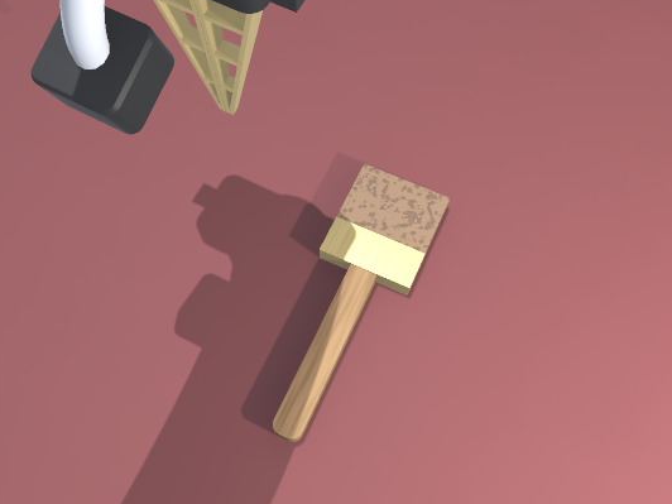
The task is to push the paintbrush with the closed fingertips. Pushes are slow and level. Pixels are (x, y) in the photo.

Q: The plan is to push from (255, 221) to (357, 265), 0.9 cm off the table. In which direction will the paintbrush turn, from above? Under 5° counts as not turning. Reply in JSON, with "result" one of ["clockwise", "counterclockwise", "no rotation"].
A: {"result": "no rotation"}

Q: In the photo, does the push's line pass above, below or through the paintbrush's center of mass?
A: Through it

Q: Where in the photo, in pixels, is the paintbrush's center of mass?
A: (365, 269)

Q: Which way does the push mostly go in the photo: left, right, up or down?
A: right
